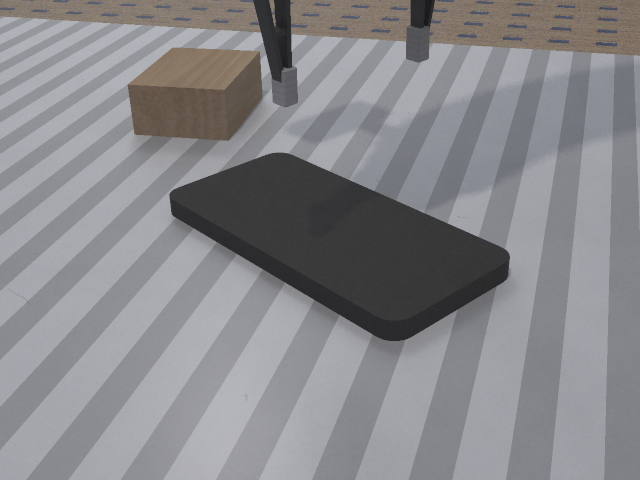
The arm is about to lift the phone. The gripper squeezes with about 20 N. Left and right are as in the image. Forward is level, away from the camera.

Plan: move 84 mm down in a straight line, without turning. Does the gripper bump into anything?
Yes.
